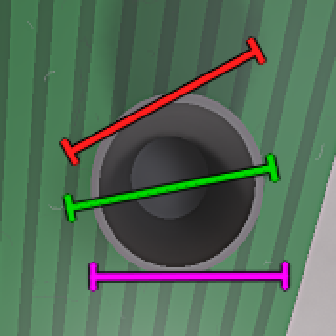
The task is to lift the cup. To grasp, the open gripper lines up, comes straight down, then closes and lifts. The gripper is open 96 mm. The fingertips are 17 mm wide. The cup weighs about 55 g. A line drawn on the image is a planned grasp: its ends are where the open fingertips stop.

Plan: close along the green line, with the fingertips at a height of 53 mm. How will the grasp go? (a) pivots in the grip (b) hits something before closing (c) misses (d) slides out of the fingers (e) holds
e
